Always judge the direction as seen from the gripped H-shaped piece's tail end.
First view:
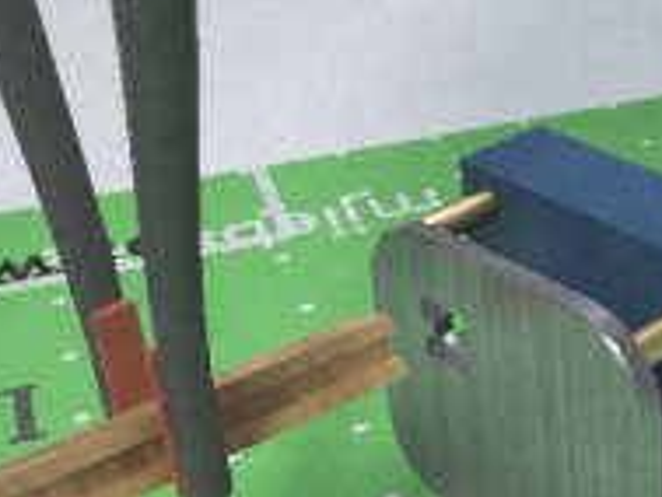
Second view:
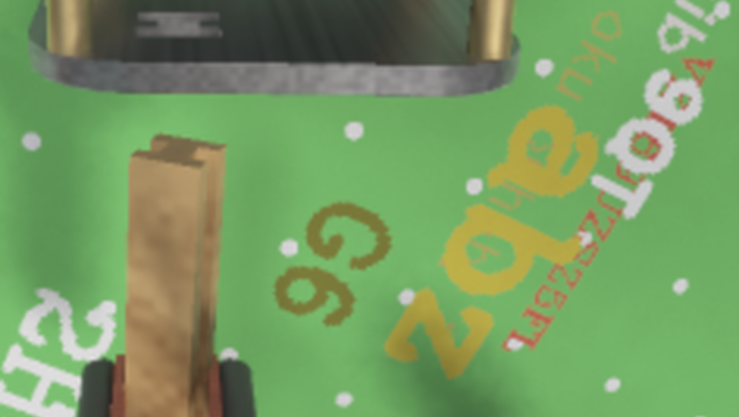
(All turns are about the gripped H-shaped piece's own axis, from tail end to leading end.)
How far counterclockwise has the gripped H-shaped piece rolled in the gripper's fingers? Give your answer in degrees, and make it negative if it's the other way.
22

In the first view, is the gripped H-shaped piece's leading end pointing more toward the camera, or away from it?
Away
